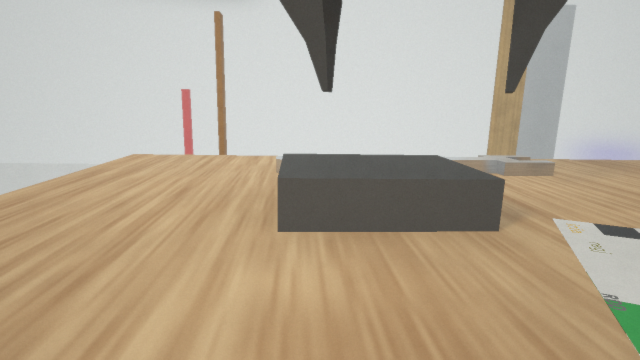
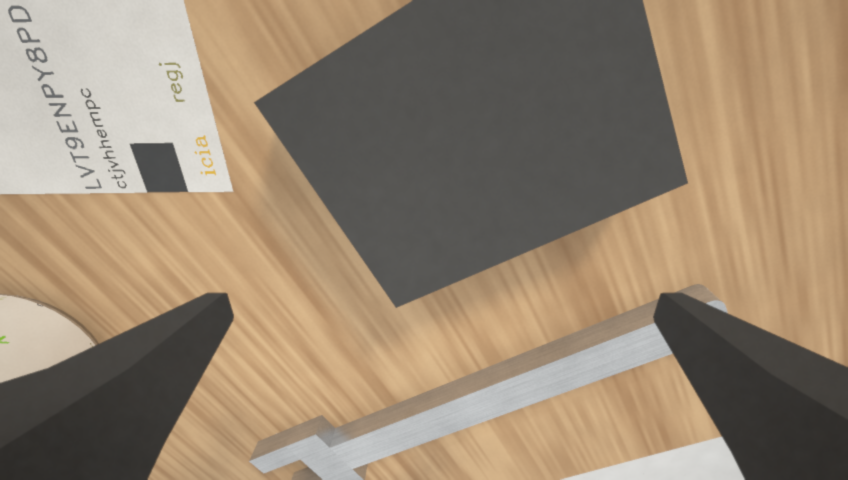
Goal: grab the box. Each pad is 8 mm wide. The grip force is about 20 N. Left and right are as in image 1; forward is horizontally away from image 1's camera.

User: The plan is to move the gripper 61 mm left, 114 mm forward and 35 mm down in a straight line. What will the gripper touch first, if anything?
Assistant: Nothing
